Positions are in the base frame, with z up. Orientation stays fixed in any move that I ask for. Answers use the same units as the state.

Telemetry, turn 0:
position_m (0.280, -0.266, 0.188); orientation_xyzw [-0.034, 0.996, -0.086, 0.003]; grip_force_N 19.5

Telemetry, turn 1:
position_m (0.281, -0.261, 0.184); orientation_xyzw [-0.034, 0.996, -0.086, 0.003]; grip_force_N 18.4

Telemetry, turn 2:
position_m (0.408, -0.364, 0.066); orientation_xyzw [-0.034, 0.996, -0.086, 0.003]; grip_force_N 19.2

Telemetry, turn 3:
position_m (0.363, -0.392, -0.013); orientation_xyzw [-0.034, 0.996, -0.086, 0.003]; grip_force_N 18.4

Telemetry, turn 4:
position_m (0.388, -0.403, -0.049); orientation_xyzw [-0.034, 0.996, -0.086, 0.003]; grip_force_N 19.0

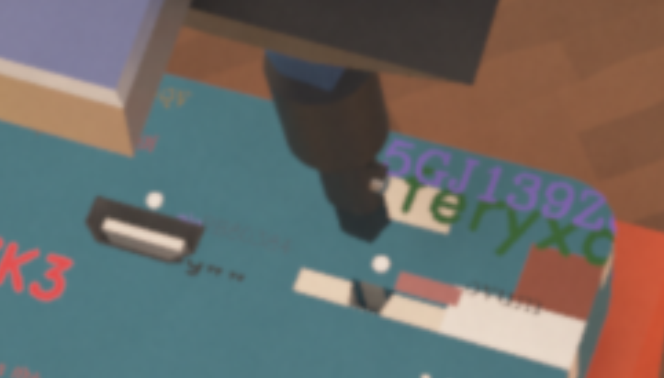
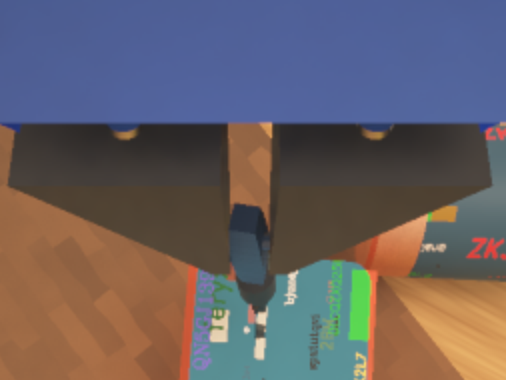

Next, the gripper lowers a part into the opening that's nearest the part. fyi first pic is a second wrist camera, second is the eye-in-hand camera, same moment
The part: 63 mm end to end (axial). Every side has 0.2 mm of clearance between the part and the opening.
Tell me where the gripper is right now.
(0.388, -0.403, -0.049)
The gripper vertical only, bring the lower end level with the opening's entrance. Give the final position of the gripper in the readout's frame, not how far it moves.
(0.388, -0.403, -0.068)
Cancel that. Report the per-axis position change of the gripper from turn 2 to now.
(-0.020, -0.039, -0.115)
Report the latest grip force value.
19.0 N
